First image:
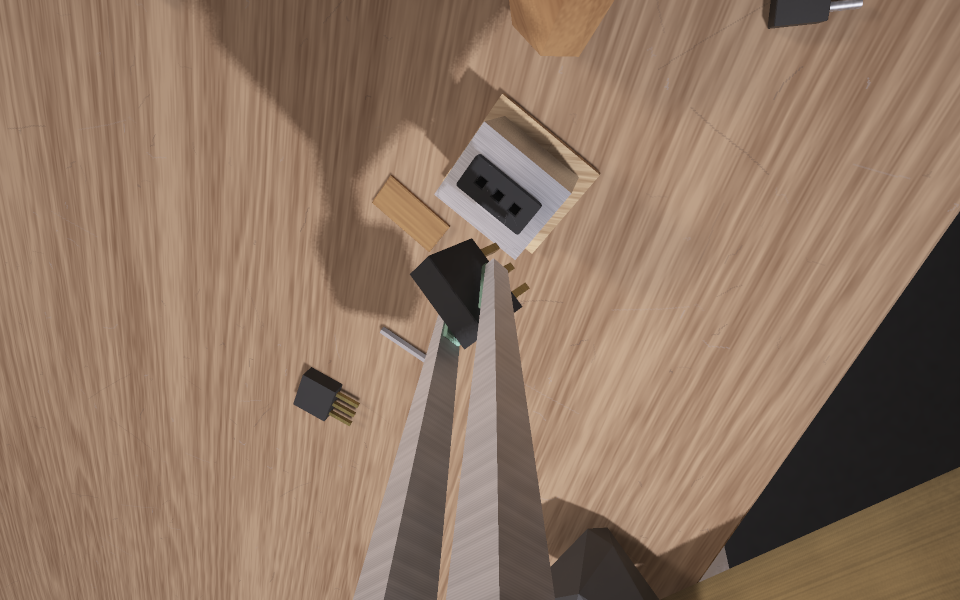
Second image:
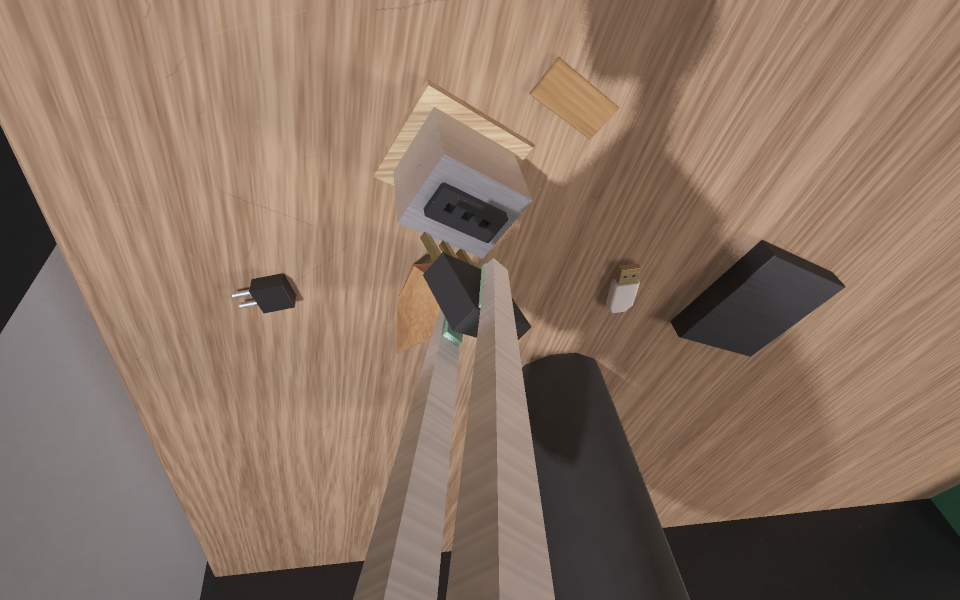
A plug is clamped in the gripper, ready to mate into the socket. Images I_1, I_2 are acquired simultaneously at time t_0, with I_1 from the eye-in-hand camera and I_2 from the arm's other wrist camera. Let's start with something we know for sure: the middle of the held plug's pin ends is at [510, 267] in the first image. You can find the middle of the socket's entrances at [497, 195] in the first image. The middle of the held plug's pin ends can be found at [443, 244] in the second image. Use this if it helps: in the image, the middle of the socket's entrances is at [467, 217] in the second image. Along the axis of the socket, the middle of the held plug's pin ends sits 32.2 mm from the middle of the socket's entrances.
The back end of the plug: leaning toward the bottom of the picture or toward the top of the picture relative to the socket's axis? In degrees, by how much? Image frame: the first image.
2 degrees up
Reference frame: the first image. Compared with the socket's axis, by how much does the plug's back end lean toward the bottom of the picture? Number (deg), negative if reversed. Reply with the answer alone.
-2
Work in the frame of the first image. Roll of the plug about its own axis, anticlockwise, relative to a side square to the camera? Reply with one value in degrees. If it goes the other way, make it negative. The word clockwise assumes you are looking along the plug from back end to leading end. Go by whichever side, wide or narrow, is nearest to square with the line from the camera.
8
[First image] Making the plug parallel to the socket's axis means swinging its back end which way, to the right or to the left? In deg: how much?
15 degrees right
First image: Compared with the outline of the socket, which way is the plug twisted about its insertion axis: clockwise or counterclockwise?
It's twisted clockwise.
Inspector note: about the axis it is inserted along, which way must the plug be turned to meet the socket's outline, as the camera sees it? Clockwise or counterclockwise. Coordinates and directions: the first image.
counterclockwise
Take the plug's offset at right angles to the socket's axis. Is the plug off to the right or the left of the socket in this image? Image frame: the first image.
The right
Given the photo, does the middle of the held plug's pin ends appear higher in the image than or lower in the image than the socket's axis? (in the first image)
Lower
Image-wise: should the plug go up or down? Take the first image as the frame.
Up
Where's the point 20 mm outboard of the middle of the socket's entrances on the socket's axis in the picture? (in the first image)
[484, 207]
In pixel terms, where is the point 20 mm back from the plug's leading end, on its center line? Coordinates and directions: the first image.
[478, 285]
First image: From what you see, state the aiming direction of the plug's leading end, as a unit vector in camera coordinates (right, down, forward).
[0.50, -0.30, 0.81]
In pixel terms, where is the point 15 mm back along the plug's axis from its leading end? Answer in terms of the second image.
[462, 275]
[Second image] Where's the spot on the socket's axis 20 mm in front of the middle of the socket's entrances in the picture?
[475, 251]
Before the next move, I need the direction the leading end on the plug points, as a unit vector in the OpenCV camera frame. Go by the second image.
[-0.43, -0.68, 0.59]
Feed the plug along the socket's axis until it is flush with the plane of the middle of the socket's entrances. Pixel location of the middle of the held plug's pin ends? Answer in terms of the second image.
[433, 185]
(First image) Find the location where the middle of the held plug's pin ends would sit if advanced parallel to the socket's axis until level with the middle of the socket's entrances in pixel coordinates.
[527, 239]
